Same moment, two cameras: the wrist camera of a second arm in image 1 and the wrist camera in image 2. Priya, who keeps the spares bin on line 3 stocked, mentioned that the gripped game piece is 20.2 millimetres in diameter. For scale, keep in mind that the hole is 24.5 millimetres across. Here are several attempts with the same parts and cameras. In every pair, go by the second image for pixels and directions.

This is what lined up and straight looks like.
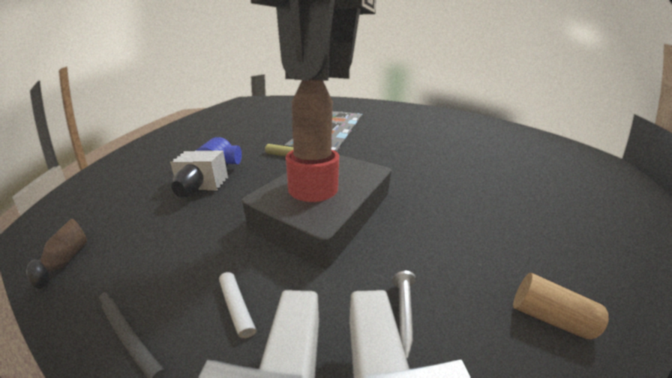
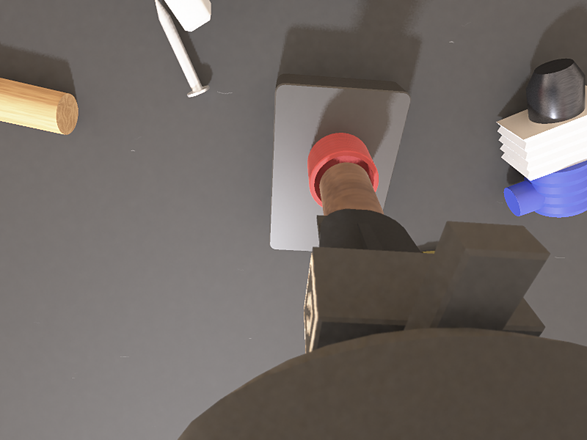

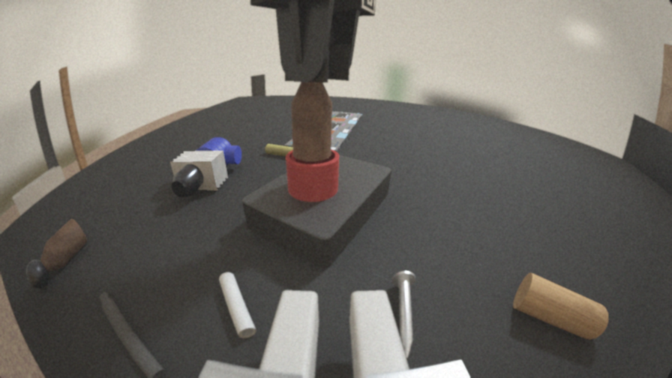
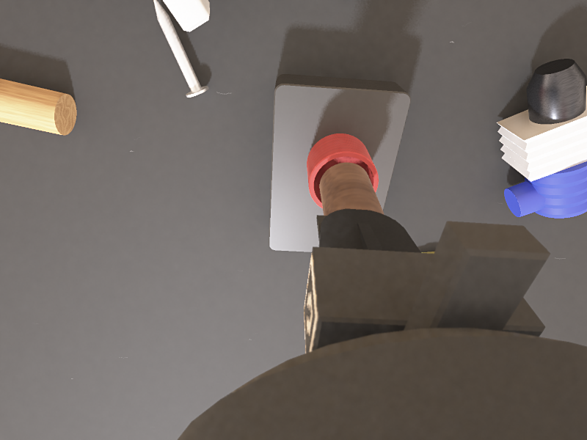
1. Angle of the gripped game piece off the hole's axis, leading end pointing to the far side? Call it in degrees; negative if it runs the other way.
0.0
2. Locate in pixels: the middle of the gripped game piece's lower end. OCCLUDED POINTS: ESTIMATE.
(344, 184)
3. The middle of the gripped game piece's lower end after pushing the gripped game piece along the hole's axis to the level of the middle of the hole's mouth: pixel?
(344, 184)

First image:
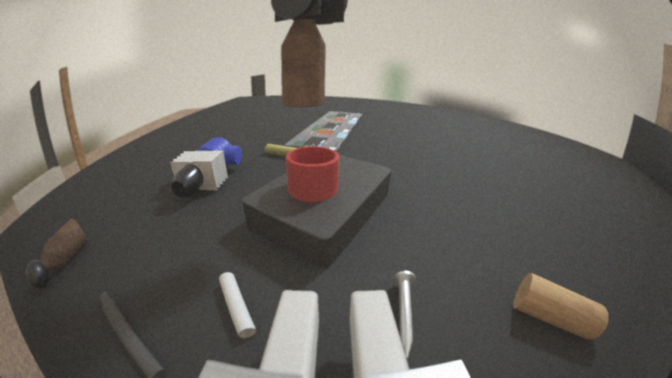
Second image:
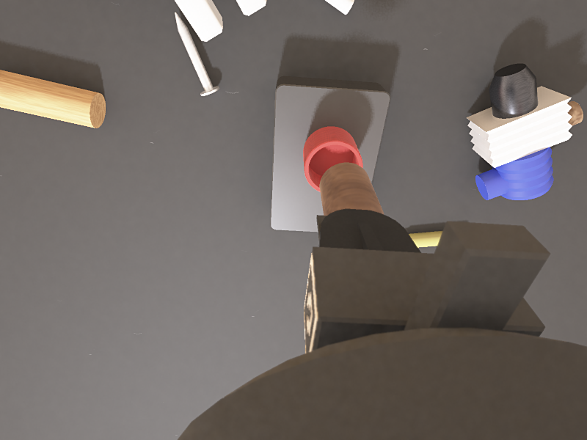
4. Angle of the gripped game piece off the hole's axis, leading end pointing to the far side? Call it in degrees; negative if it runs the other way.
-0.2
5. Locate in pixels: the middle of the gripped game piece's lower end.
(344, 184)
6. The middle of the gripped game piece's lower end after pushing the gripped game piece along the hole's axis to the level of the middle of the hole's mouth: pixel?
(336, 156)

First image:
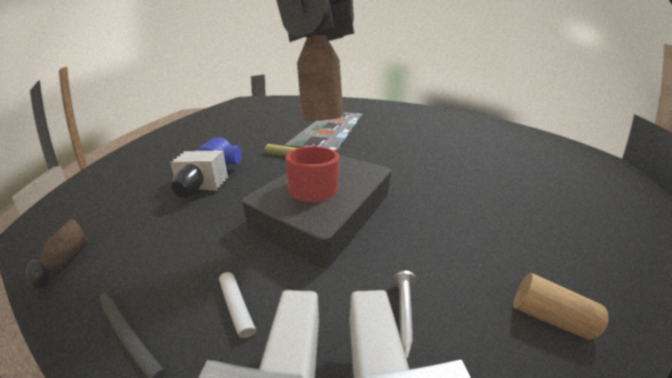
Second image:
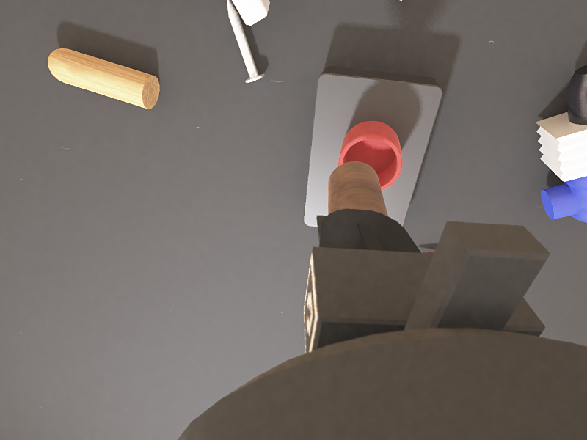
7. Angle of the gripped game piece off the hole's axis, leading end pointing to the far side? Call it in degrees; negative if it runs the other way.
-2.0
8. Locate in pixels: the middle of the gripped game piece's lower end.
(353, 183)
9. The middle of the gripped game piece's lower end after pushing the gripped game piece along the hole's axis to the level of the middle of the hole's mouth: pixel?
(355, 162)

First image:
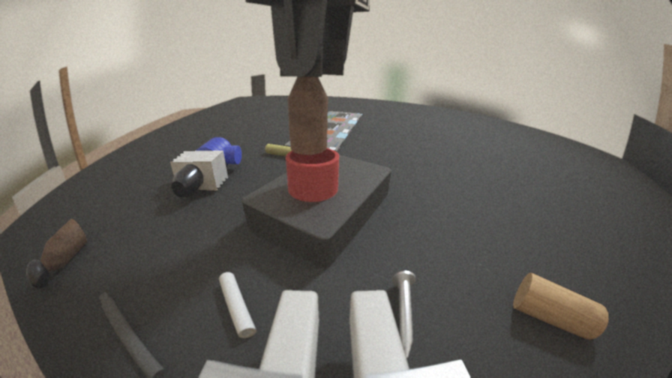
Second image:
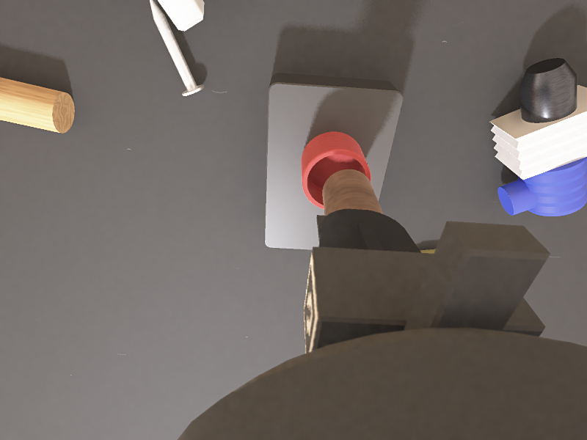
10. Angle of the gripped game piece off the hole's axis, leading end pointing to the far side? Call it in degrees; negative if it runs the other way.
4.1
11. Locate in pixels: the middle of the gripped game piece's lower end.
(347, 191)
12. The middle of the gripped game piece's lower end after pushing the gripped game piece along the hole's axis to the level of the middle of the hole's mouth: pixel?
(346, 188)
